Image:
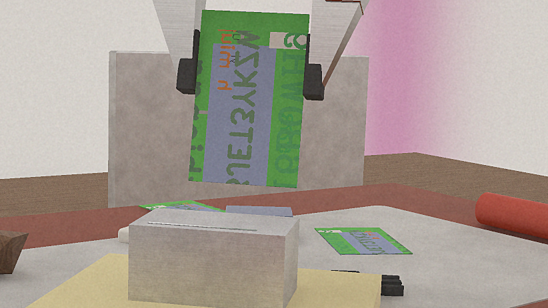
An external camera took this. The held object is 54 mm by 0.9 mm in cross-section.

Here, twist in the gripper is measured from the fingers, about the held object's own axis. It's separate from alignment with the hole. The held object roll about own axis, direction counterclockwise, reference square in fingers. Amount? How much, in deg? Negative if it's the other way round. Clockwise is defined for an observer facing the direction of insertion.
2

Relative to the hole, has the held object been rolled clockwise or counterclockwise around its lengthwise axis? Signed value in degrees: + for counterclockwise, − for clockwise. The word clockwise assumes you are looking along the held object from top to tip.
2

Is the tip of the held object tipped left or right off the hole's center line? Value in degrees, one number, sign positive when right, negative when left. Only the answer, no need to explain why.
-3

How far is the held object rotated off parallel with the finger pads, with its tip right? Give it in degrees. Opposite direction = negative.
0

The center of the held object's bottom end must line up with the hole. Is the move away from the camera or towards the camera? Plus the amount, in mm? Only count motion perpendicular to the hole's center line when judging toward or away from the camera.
Hard to tell from this view: somewhere between 2.0 mm away and 13.0 mm away. A closer look or another angle would help.

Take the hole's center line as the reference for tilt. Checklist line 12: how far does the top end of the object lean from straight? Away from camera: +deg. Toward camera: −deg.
12°

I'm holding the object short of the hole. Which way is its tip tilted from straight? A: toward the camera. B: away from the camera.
A
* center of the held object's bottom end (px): (242,184)
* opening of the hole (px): (201,226)
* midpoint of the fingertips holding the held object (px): (249,94)
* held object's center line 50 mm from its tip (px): (250,83)
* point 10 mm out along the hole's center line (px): (202,207)
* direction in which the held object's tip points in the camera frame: [-0.07, 1.00, -0.06]
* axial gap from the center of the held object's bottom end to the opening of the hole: 23.6 mm
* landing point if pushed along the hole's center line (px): (240,231)
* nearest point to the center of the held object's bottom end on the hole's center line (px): (202,180)
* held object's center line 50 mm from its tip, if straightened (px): (245,82)
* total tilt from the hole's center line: 13°
